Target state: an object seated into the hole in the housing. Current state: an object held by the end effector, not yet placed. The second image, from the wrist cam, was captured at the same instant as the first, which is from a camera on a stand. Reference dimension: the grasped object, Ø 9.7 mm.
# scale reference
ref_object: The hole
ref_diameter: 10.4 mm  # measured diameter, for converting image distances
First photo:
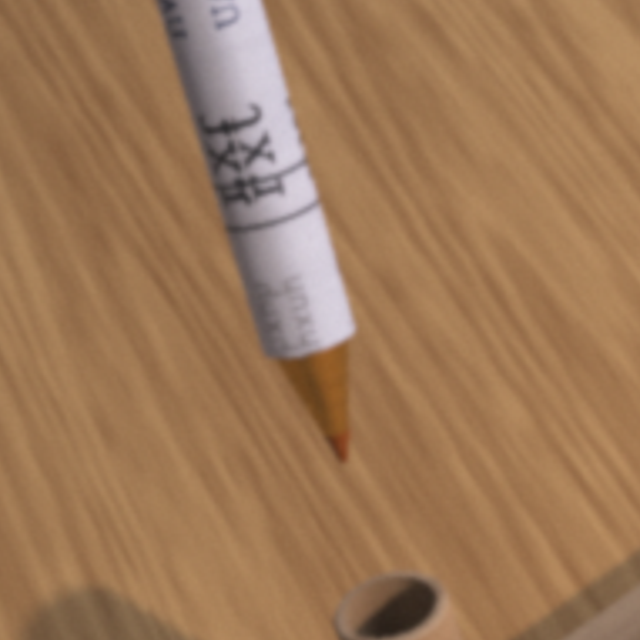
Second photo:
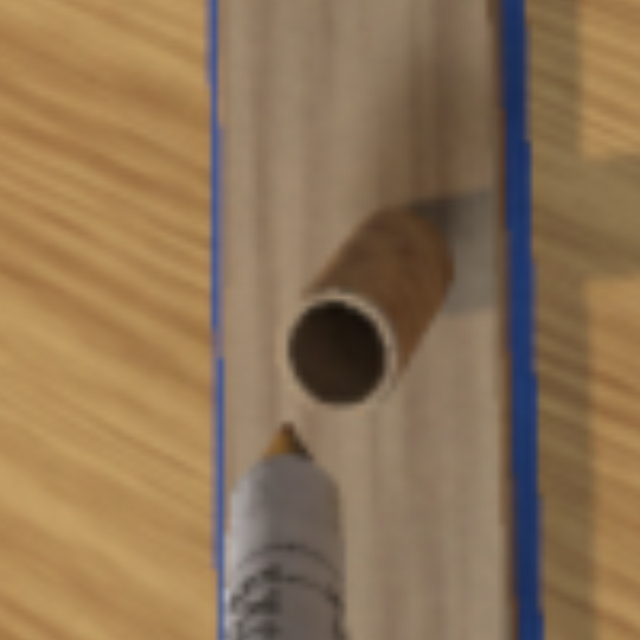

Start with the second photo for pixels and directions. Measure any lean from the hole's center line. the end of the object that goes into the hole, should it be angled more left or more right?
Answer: right
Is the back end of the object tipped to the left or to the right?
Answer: right
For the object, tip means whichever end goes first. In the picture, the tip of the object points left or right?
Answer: left
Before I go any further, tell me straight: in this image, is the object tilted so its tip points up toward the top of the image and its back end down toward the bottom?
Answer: Yes
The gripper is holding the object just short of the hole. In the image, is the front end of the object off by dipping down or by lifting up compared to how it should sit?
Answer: up
